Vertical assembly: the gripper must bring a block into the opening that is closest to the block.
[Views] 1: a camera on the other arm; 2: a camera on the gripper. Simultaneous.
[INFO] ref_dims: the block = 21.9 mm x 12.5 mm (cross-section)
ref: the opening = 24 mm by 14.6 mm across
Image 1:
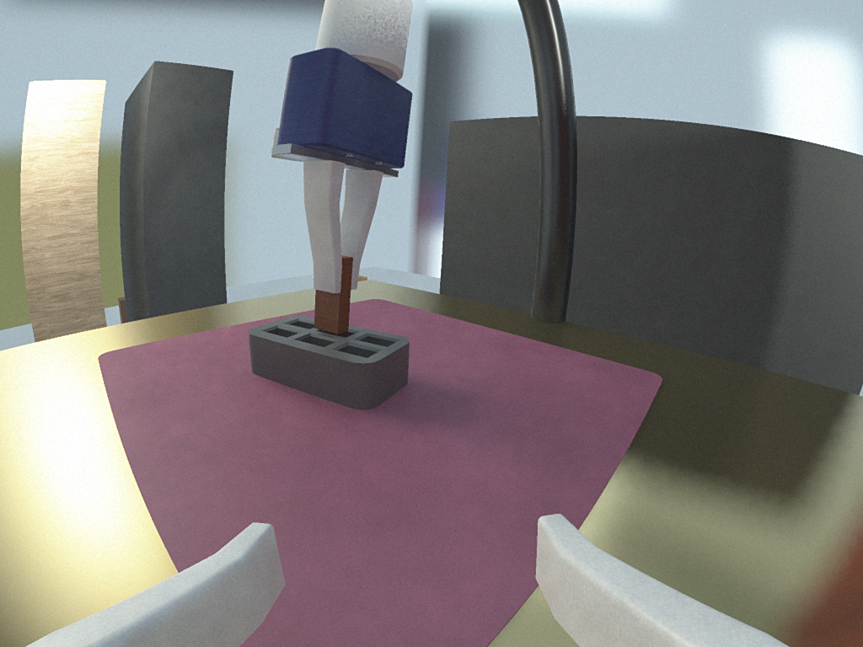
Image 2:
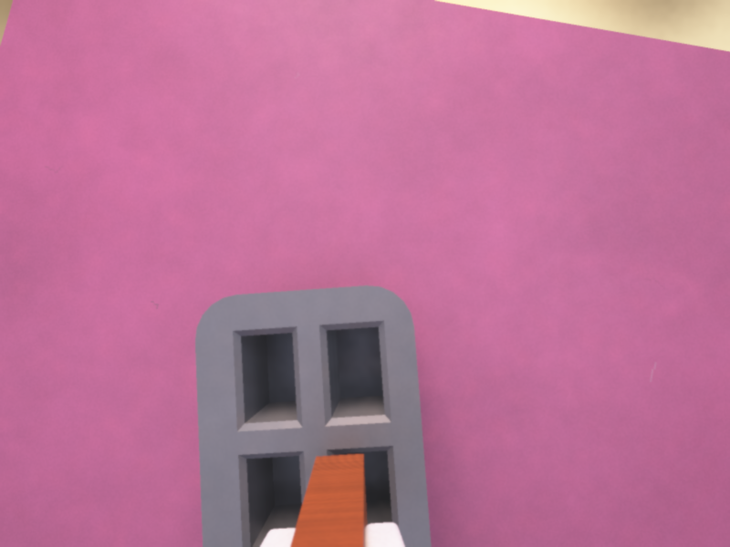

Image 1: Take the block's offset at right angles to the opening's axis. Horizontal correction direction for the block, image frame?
right
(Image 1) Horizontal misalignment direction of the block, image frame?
left
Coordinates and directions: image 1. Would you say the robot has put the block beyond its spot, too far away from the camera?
No
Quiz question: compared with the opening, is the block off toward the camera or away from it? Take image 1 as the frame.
Toward it
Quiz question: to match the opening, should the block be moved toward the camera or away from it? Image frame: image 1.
Away from it
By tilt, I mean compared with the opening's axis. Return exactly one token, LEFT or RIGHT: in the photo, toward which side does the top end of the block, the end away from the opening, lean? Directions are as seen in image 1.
RIGHT
